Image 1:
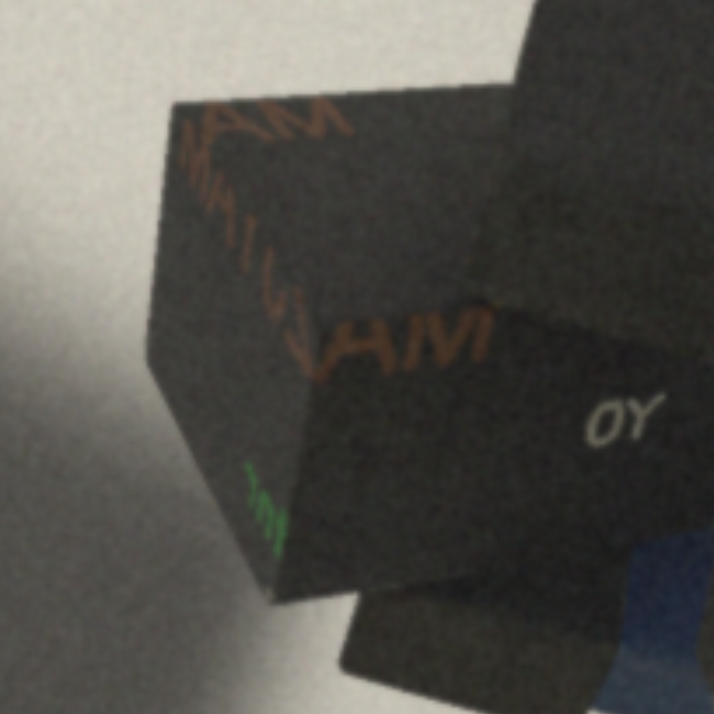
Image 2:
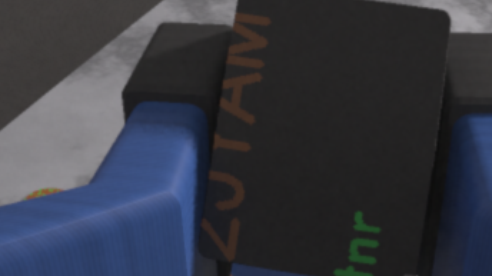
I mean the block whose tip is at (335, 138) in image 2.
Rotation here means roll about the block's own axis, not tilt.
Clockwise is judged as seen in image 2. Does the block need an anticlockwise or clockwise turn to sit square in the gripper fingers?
anticlockwise

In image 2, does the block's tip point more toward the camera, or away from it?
away
